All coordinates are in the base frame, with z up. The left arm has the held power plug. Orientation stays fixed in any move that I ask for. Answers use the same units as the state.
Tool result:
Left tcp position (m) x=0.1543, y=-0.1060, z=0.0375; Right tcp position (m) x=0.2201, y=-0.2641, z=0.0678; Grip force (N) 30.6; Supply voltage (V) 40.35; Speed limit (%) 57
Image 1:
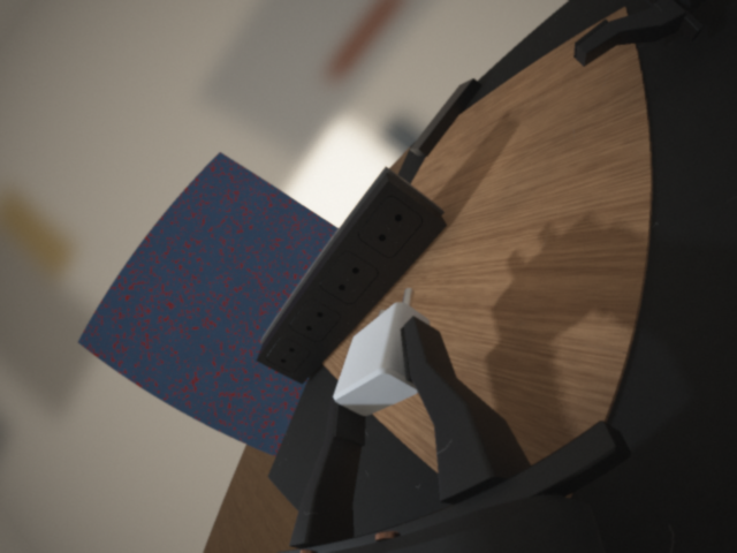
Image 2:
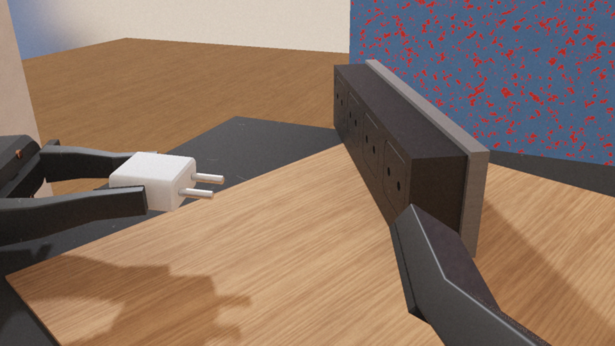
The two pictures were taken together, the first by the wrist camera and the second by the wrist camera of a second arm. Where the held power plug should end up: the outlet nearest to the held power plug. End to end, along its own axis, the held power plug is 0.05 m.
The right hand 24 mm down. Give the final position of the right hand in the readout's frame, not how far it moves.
x=0.2201, y=-0.2641, z=0.0438

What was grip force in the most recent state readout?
30.6 N
